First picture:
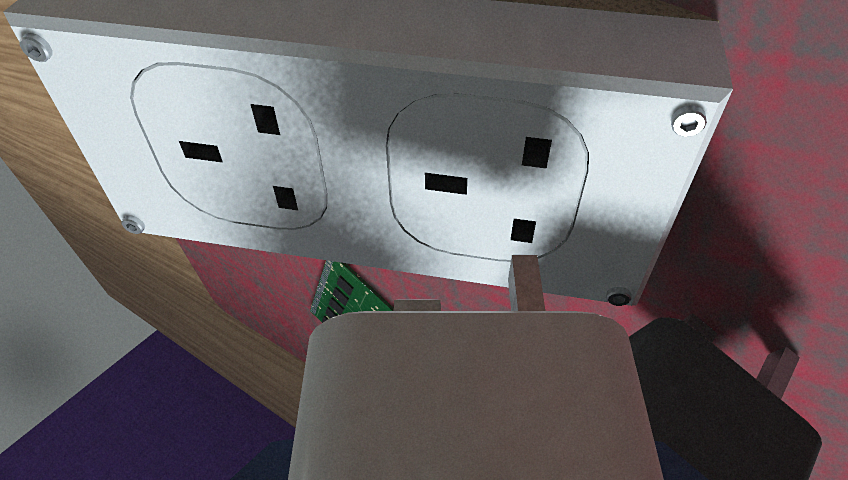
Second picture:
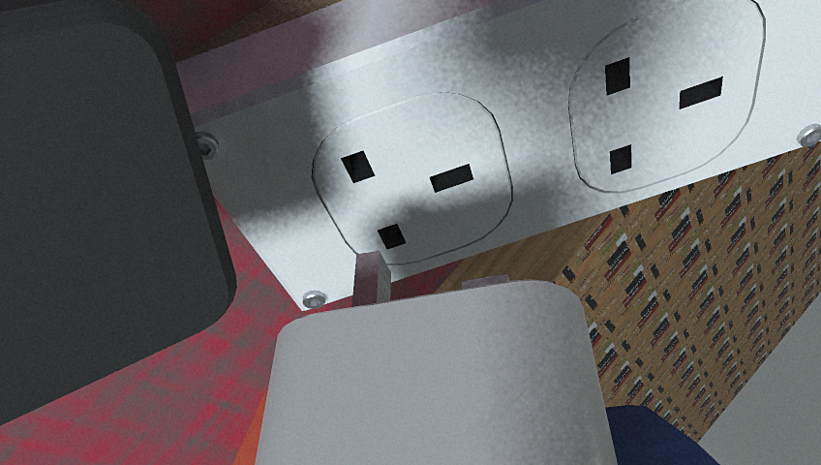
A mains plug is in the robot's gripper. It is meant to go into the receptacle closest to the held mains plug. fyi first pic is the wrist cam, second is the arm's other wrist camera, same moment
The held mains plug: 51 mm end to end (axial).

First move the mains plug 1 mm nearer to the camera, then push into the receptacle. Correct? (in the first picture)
Not yet. Tilt the mains plug's tail end 11° to the left, pivoting on its tip. Then make that move, and guide it straight in.
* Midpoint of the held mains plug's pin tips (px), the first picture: (460, 304)
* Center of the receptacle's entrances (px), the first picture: (482, 188)
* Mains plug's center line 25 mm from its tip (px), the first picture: (465, 443)
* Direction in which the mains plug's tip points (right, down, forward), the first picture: [0.00, -0.76, 0.65]
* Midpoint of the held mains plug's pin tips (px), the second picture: (444, 289)
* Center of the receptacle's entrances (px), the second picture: (418, 189)
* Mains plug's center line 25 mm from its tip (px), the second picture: (449, 424)
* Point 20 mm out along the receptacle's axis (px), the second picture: (436, 258)
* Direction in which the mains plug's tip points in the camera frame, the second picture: [0.00, -0.76, 0.65]
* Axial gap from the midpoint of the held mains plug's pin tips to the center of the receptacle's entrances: 28 mm
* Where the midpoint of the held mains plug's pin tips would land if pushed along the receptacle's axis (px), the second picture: (416, 186)
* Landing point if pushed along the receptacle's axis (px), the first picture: (481, 192)
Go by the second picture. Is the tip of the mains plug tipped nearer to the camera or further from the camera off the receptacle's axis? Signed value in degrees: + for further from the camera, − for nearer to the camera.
-1
